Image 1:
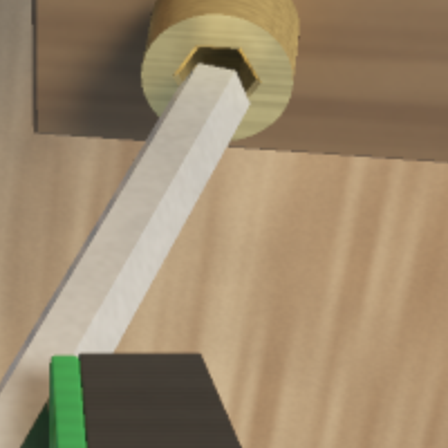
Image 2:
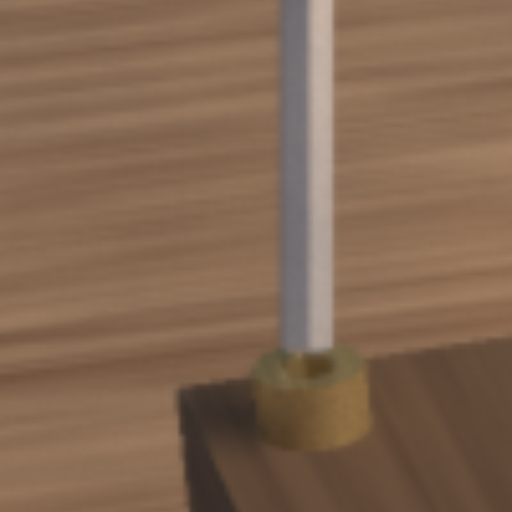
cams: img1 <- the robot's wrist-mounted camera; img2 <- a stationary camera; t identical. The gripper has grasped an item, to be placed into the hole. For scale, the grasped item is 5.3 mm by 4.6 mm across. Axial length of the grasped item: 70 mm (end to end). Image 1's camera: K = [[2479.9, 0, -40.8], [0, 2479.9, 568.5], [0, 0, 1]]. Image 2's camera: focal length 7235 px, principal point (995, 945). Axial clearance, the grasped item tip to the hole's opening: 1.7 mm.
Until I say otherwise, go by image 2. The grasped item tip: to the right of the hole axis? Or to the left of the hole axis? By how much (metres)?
0.000 m

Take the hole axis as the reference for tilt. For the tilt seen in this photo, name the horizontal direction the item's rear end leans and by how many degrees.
Right, 5°

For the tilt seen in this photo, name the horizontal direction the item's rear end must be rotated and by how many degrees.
Left, 5°

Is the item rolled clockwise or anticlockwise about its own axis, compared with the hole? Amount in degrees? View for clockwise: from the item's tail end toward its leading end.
clockwise, 2 deg

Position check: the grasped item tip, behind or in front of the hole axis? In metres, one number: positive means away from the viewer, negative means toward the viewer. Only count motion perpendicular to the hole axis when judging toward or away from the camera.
0.000

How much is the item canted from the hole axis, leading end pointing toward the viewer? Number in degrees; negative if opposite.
12

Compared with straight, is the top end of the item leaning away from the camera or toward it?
Away
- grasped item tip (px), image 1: (214, 94)
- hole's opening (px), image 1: (216, 79)
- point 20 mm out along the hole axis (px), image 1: (190, 257)
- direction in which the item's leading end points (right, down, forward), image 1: [0.34, -0.60, 0.73]
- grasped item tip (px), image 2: (306, 349)
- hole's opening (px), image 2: (308, 365)
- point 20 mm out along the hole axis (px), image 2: (289, 169)
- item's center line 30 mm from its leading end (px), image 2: (305, 33)
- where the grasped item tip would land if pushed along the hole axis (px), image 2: (307, 366)
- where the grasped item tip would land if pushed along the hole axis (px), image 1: (216, 80)
